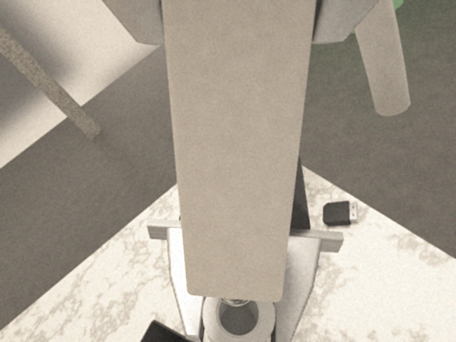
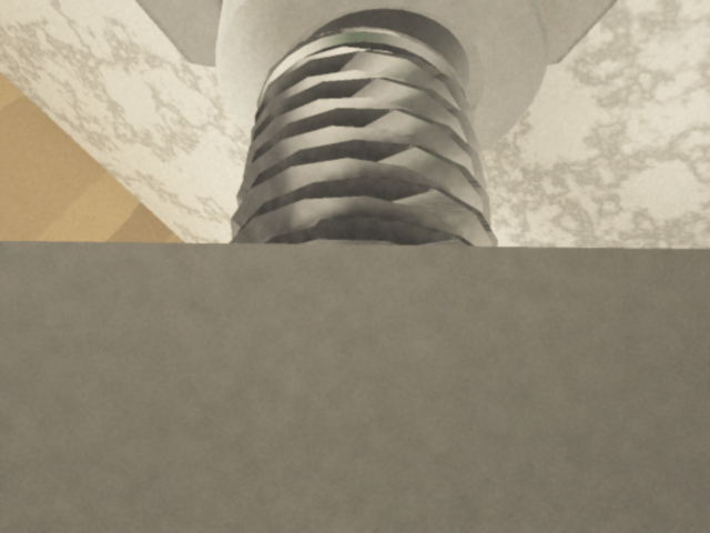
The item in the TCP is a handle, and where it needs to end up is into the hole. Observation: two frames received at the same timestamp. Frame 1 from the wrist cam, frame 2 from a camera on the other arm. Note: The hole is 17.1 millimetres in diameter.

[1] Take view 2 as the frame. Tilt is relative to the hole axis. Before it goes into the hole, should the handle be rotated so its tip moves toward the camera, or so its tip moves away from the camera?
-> It should be rotated so its tip moves toward the camera.

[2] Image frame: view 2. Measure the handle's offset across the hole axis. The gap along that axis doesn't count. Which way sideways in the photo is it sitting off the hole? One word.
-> left

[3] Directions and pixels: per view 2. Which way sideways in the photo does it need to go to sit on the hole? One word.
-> right

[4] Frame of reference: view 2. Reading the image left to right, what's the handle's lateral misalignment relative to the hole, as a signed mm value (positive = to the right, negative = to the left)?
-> -1.5 mm

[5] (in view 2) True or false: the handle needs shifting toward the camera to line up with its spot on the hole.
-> False

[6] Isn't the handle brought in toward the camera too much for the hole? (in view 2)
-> Yes
